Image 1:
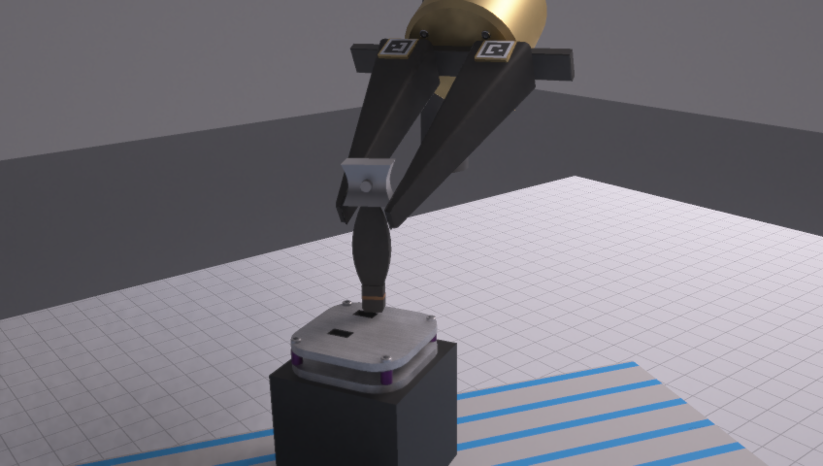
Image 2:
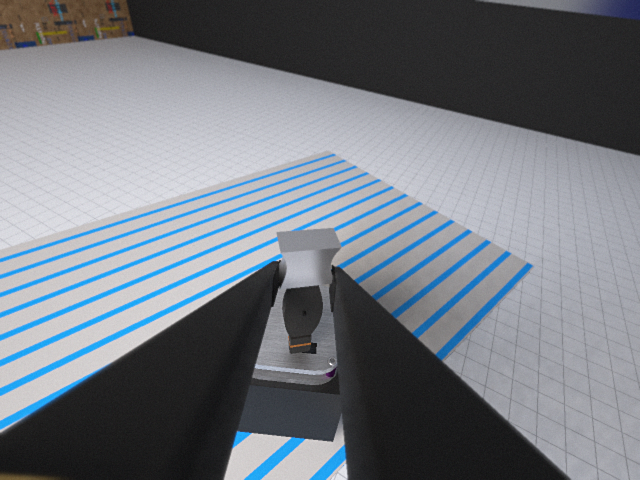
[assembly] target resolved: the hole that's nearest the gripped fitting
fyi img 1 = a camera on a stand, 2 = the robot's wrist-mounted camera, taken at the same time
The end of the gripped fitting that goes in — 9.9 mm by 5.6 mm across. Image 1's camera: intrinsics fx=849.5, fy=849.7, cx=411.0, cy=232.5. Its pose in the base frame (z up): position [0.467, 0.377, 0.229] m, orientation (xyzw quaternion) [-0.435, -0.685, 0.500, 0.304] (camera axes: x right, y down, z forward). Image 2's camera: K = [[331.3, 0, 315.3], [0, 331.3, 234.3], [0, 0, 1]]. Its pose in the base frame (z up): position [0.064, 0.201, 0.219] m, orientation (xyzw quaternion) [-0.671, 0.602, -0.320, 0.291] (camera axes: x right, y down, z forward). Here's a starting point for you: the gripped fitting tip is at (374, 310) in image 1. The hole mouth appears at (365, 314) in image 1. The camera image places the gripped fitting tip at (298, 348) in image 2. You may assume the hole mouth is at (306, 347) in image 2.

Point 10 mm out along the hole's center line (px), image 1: (364, 293)
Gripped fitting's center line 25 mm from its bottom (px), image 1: (372, 258)
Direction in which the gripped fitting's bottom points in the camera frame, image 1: [0.02, 0.95, 0.32]
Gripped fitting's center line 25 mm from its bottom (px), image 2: (301, 316)
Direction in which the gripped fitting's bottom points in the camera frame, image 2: [-0.08, 0.78, 0.62]
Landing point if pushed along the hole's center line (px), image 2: (298, 350)
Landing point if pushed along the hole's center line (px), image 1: (374, 313)

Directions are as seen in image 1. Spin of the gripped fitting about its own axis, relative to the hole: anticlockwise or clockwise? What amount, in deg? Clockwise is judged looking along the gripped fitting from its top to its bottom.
Anticlockwise, 17°

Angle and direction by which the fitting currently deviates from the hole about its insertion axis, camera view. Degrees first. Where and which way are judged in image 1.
17° counterclockwise

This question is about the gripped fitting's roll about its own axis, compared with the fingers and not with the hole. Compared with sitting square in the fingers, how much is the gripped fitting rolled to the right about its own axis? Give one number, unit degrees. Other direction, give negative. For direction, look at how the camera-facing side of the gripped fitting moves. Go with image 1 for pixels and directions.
+15

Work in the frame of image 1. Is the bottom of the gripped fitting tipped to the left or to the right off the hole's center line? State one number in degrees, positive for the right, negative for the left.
0

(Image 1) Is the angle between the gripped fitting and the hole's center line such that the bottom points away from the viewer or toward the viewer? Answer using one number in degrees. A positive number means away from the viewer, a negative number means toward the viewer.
0

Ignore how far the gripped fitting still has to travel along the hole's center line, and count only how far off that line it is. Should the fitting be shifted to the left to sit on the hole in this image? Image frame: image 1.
Yes

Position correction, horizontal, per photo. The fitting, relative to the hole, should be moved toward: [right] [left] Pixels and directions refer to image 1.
Left

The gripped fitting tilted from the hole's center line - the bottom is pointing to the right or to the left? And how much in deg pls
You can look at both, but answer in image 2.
0°
